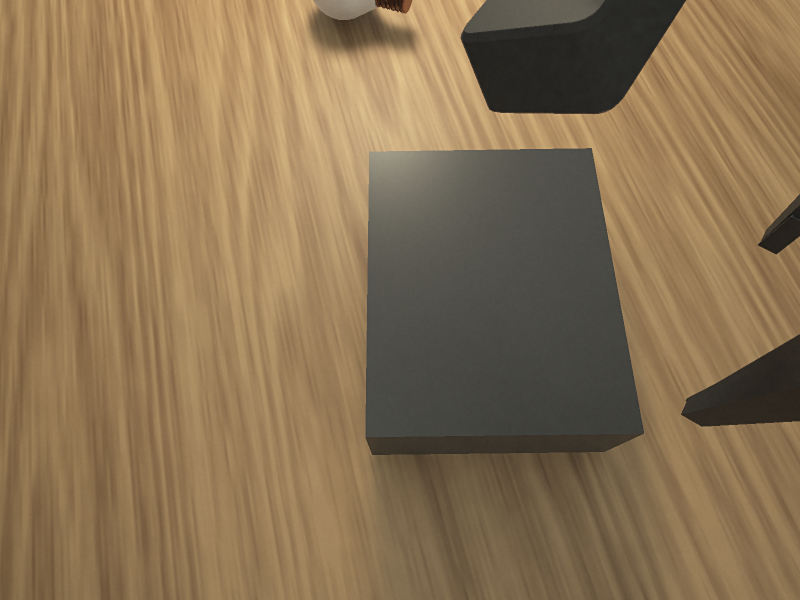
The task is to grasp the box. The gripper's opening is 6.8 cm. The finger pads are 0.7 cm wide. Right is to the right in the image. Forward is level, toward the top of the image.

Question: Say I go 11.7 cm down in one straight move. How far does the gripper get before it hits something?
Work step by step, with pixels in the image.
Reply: Path of the gripper's tip: (733, 322) to (616, 401)
Height above the table: 17.4 cm to 5.7 cm
Nothing is in the way.
Answer: All the way
